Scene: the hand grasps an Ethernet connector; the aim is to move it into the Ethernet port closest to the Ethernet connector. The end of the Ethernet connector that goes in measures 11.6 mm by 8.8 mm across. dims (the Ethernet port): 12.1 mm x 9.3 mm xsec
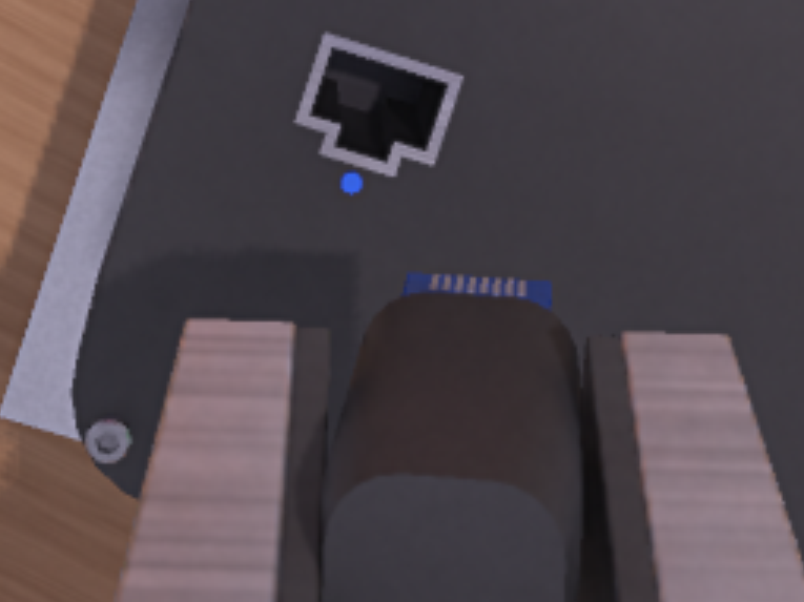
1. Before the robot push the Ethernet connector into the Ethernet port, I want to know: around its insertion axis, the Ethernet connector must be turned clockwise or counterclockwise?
Clockwise

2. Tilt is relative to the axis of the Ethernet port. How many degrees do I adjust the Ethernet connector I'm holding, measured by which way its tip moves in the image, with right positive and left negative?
-8°

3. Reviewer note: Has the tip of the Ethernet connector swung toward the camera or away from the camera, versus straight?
The tip has swung 4° away from the camera.

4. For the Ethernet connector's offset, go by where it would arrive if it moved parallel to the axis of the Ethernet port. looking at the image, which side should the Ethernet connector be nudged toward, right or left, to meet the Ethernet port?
left

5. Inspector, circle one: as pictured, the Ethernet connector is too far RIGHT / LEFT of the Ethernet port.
Right

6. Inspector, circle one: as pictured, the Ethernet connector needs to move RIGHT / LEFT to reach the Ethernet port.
Left

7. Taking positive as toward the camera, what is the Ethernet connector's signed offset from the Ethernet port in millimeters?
-9.0 mm

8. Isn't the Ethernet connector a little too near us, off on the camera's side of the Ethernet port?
No
